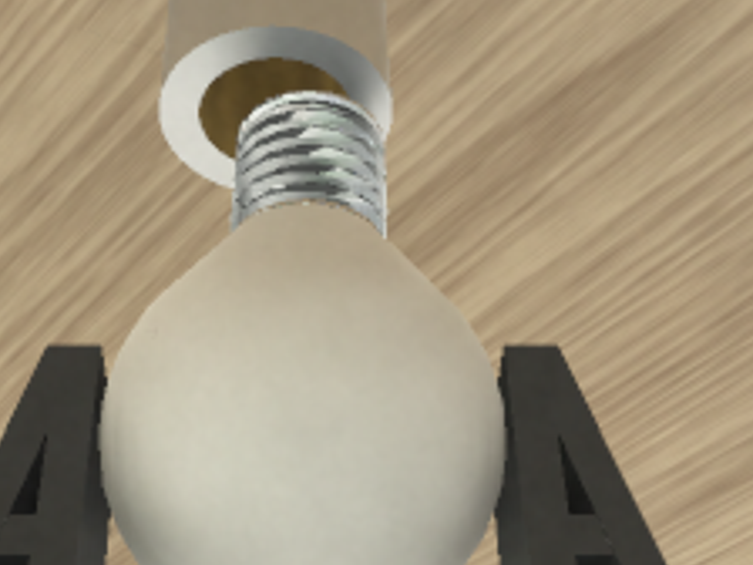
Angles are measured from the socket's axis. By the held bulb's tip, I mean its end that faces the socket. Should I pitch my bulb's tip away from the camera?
Yes.
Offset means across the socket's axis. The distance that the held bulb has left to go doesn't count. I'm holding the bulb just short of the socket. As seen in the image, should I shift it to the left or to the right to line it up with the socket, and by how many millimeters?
To the left, 3.3 mm
